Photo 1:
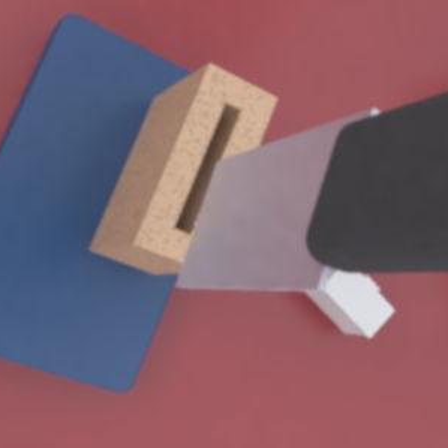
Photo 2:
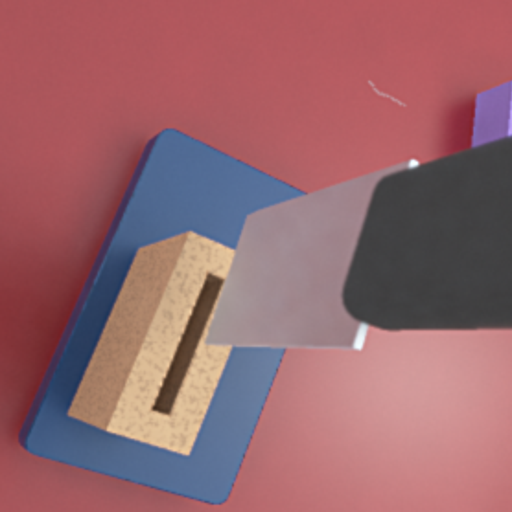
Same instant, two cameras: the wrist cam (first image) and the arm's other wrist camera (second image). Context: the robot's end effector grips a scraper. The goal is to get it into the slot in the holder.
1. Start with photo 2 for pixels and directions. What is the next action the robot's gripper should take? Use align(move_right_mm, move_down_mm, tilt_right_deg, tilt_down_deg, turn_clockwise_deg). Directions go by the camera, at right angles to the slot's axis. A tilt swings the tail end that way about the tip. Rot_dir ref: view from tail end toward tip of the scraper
align(-5.0, 12.8, 0, 0, 3)
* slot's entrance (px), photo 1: x=209, y=167
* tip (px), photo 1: x=197, y=223
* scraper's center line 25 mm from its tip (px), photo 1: x=236, y=217
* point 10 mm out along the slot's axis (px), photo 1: x=223, y=163
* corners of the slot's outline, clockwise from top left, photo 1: x=226, y=102, x=241, y=110, x=191, y=234, x=174, y=227
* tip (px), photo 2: x=227, y=279
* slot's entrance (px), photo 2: x=189, y=343
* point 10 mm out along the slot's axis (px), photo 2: x=202, y=343
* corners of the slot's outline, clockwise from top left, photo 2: x=208, y=272, x=225, y=279, x=169, y=415, x=151, y=410
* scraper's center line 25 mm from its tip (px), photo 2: x=268, y=272
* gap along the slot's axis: 0.0089 m
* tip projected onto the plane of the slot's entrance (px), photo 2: x=214, y=281
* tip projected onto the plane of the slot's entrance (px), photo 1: x=185, y=225
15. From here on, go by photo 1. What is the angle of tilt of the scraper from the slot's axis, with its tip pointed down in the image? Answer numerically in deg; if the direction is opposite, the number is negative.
0
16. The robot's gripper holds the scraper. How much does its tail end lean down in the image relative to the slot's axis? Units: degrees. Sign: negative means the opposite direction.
0
